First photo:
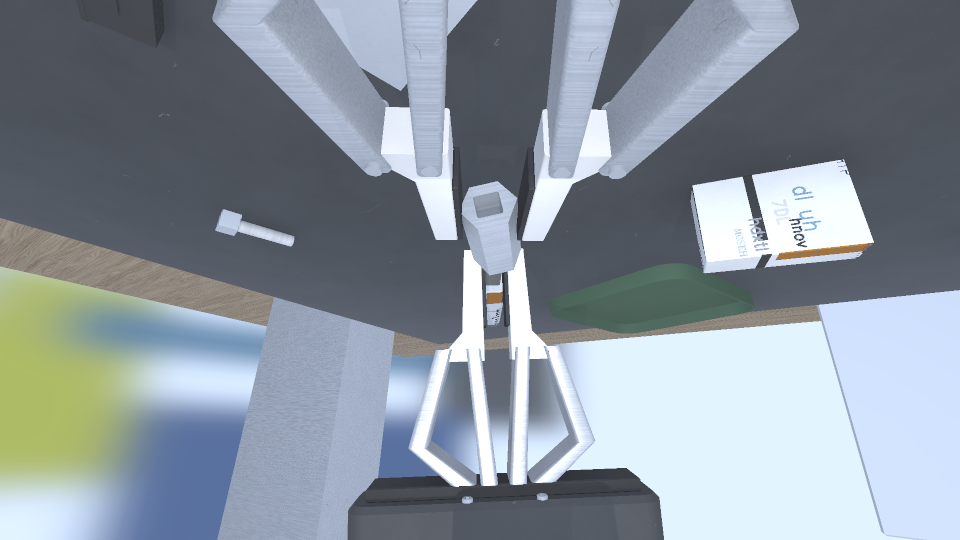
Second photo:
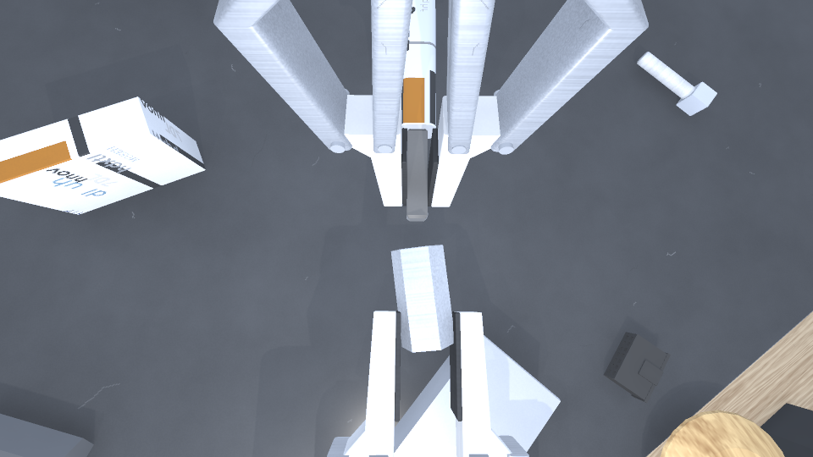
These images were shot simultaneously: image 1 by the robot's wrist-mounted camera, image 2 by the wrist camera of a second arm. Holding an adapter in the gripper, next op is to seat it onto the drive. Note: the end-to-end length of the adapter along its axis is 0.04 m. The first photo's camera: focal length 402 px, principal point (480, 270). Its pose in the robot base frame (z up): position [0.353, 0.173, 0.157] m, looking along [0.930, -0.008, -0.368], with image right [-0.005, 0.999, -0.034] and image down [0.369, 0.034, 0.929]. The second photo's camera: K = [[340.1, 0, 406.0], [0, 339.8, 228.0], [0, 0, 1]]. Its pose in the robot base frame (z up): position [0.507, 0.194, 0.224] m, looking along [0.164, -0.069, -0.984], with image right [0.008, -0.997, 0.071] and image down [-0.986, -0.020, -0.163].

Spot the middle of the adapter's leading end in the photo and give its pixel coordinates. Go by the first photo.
(497, 254)
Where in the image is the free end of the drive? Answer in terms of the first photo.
(494, 248)
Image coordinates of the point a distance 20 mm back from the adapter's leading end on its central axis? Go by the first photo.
(493, 232)
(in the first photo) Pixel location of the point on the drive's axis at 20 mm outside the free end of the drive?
(496, 229)
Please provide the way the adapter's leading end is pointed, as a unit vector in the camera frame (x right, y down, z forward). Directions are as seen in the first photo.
[0.13, 0.43, 0.90]
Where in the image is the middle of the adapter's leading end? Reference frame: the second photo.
(416, 247)
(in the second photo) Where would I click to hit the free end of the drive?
(416, 219)
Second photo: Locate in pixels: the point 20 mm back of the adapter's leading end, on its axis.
(422, 295)
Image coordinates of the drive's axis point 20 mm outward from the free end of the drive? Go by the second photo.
(416, 263)
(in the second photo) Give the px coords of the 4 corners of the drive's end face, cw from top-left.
(408, 218), (426, 218), (425, 221), (408, 221)
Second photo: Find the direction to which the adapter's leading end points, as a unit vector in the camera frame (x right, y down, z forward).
[-0.12, -0.99, 0.09]
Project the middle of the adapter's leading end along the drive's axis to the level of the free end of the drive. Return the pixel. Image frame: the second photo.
(416, 215)
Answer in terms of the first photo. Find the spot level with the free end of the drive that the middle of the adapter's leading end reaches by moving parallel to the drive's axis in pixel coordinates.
(496, 266)
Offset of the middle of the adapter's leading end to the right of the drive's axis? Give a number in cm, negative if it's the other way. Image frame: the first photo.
+0.17
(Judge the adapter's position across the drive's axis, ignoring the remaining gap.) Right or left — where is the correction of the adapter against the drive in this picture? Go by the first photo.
Left
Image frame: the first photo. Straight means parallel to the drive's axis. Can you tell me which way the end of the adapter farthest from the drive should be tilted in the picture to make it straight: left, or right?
Right
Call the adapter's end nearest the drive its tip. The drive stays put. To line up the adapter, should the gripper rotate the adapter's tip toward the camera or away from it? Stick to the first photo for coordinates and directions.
Rotate the tip 3° away from the camera.
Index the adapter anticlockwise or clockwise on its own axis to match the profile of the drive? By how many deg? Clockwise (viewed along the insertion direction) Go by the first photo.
9 deg clockwise
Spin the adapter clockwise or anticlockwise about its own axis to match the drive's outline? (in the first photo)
Clockwise
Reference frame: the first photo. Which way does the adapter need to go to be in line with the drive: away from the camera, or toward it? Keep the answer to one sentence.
It needs to go away from the camera.
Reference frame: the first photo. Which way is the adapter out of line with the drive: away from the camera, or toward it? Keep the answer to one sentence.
It is out of line toward the camera.
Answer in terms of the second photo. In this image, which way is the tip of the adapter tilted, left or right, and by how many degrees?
Left, 7 degrees
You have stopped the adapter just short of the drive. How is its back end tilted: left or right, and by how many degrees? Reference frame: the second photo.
Right, 7°
